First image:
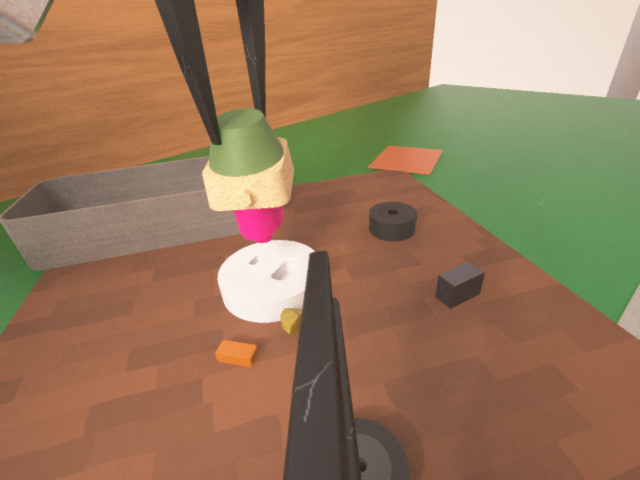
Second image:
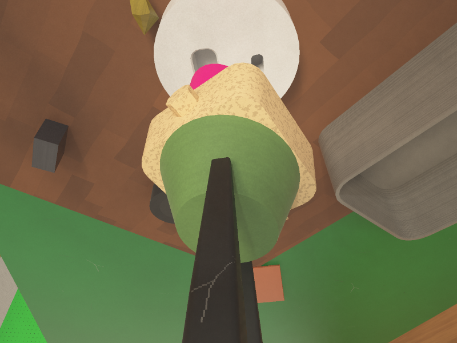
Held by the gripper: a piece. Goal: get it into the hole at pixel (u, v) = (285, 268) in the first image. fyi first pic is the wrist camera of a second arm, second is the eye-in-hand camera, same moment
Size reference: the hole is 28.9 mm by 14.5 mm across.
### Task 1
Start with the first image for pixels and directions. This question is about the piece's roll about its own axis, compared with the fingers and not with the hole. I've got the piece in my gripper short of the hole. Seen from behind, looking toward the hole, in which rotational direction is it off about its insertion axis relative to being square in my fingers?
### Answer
Counter-clockwise

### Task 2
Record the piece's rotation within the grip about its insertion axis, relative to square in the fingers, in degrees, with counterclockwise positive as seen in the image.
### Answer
+26°

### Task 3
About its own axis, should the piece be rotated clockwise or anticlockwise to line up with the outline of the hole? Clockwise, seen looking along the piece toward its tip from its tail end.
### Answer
Clockwise

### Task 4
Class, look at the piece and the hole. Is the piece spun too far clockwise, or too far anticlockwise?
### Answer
anticlockwise

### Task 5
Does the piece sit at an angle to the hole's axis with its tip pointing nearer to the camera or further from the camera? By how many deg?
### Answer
Further, 7°

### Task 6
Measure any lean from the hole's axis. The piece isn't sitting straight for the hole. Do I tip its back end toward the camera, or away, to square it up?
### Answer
Away

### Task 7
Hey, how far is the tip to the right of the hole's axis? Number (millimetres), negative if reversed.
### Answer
-12

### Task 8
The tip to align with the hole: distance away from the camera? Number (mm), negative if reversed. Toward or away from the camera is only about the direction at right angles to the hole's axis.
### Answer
-11

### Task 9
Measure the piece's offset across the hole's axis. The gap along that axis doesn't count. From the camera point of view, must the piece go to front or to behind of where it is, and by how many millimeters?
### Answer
To front, 11 mm

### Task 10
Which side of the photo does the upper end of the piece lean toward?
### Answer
The left.

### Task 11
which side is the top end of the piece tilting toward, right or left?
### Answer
left

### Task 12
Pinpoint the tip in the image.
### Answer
(265, 232)

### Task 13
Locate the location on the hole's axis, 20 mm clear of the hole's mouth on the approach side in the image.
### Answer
(282, 248)

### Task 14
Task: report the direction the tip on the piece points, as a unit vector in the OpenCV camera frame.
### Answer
[0.08, 0.76, 0.64]

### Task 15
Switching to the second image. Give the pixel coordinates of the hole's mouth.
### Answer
(207, 73)

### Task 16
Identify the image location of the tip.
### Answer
(234, 99)

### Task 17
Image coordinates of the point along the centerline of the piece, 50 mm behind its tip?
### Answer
(231, 152)

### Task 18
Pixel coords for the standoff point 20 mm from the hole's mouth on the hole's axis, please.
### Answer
(206, 90)

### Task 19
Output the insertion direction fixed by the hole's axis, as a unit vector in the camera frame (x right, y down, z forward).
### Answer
[-0.02, -0.71, 0.70]

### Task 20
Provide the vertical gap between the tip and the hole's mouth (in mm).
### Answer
31 mm

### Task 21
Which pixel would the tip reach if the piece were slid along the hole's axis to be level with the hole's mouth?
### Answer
(233, 70)

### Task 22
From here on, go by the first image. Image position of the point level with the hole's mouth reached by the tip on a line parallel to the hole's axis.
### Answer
(270, 263)
